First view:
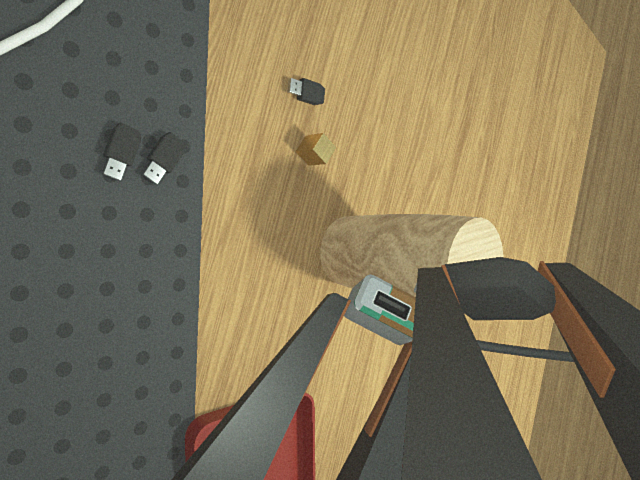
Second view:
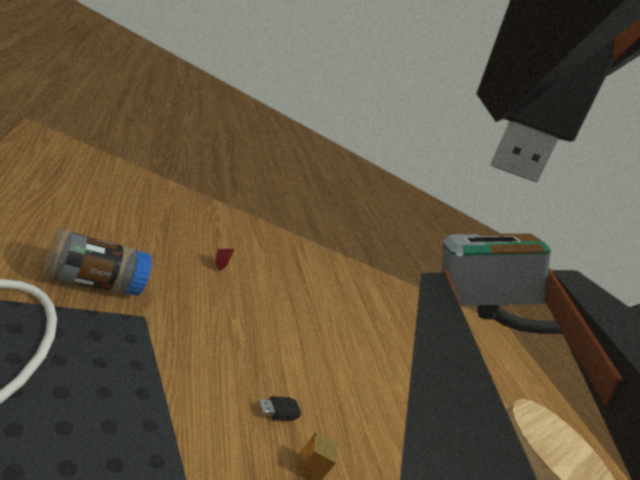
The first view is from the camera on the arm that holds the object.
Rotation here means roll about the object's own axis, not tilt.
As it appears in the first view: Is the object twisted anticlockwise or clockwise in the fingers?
Clockwise
